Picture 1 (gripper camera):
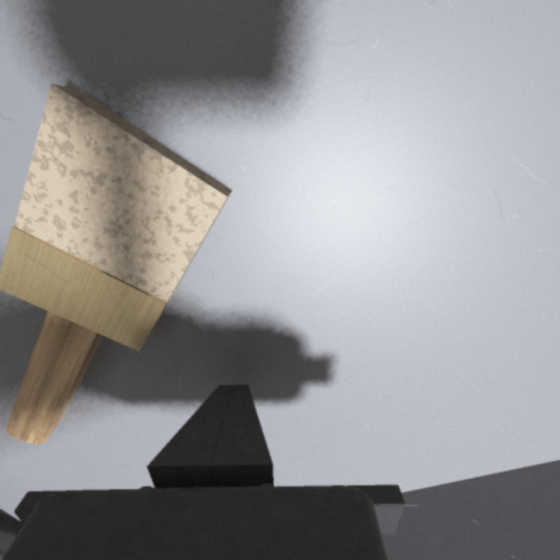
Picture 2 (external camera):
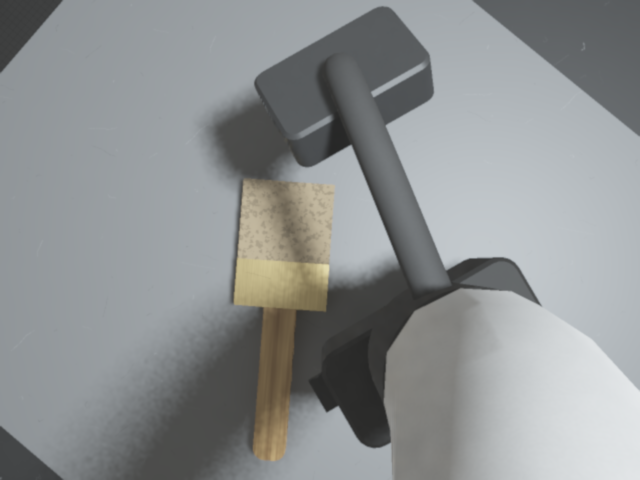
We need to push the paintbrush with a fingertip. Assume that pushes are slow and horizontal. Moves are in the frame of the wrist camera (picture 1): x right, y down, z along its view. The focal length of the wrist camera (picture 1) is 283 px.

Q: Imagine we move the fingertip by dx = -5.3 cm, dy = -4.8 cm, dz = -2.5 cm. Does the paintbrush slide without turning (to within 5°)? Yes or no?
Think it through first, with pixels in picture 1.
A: The push goes from (234, 392) to (83, 291).
In picture 1, it goes mostly left.
The center of mass is at (89, 296).
The push's line passes through the center of mass.
Pushing left, through the center of mass, slides it with almost no turn.
Answer: Yes
